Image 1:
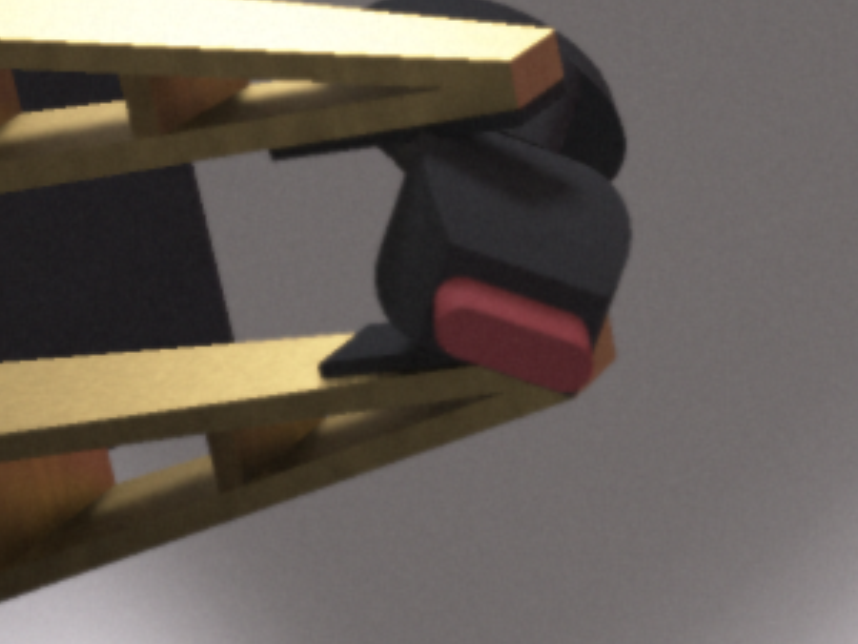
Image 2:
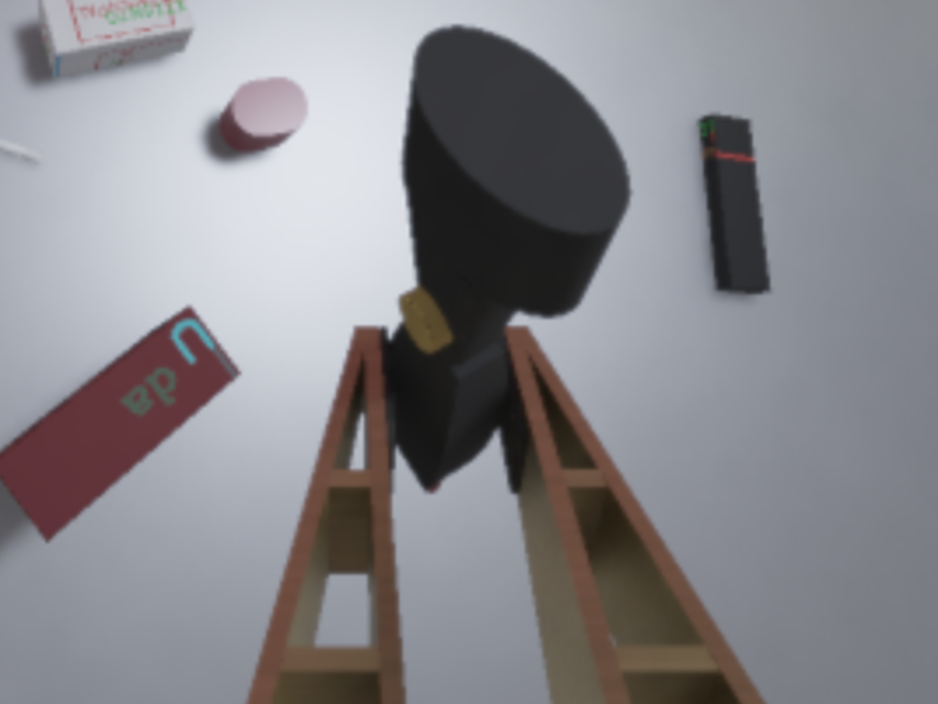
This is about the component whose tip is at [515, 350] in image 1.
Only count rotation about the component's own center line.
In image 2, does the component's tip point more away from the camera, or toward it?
Away
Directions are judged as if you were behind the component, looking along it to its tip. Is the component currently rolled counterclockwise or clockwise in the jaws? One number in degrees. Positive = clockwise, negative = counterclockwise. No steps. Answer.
-31
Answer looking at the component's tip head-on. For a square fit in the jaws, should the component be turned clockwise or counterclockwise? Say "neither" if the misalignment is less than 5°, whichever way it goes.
Counterclockwise
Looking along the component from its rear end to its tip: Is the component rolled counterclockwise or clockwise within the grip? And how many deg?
Counterclockwise, 31°
